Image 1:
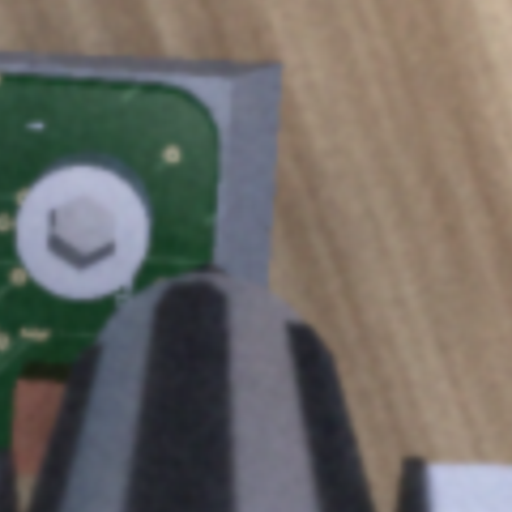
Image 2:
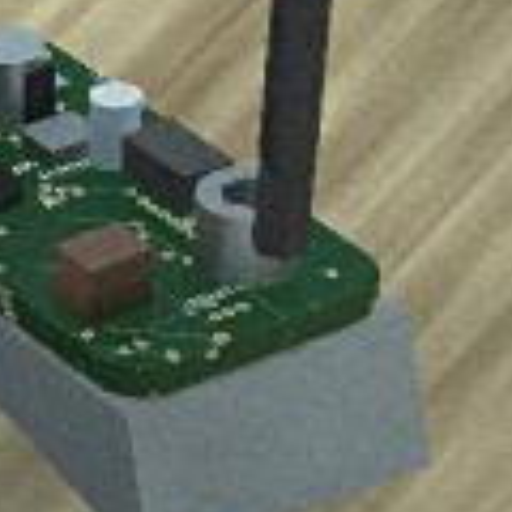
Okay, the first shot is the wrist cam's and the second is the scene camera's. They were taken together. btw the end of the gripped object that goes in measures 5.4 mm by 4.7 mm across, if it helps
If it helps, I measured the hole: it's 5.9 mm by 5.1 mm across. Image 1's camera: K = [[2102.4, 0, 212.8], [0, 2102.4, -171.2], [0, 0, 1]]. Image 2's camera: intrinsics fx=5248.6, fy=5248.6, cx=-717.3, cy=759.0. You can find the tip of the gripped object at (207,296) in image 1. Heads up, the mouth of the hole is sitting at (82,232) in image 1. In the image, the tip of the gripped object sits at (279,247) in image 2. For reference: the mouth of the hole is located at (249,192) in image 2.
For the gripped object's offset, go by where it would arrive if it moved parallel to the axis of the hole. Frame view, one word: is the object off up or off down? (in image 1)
down
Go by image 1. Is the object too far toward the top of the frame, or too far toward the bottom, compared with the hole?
Too far toward the bottom
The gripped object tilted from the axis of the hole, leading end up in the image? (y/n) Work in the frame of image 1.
no
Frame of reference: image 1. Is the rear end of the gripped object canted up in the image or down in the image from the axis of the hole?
up
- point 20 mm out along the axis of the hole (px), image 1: (62,288)
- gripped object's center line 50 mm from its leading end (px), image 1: (205,466)
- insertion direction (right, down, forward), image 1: [0.00, 0.01, 1.00]
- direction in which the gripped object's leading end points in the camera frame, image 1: [0.00, 0.04, 1.00]
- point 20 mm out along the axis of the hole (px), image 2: (258,4)
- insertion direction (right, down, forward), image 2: [0.06, 0.80, 0.59]
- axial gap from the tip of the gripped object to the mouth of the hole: 0 mm
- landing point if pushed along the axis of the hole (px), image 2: (279,249)
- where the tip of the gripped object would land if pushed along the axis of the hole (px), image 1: (207,295)
